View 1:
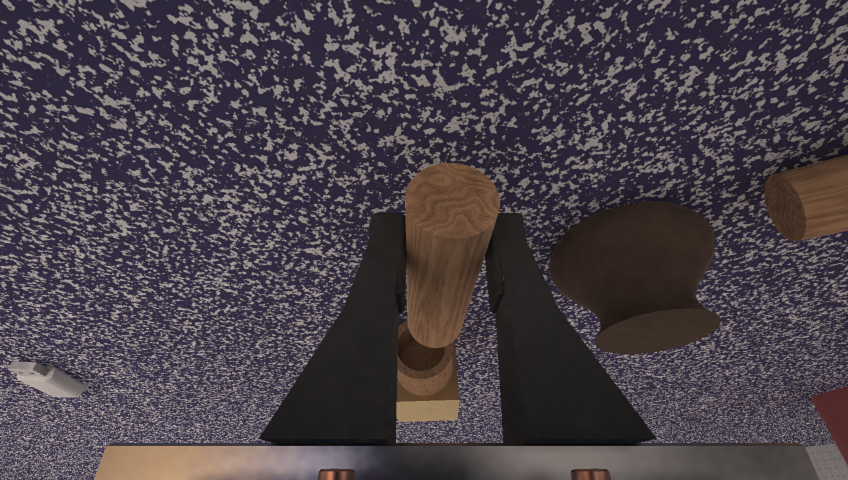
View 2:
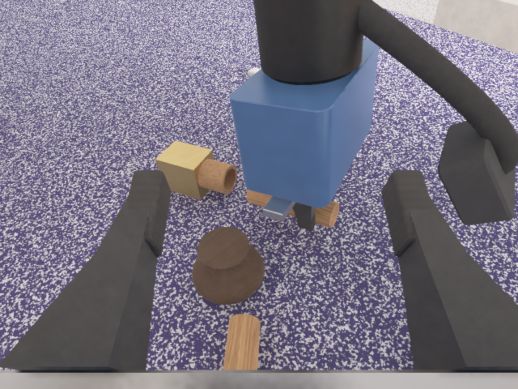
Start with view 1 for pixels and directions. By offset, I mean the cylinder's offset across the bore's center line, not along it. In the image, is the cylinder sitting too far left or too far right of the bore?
Right
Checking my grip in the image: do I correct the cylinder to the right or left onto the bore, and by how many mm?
Left, 6 mm
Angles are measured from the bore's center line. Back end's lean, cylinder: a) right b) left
a
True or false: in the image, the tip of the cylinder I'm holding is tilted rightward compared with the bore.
False
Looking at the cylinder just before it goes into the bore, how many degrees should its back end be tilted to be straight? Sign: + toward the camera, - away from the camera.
-4°
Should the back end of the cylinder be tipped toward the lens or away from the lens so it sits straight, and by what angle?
Away from the lens, 4°
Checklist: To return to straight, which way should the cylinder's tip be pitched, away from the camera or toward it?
The tip should be pitched 4° toward the camera.
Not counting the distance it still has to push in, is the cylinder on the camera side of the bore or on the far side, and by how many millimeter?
On the camera side, 1 mm.
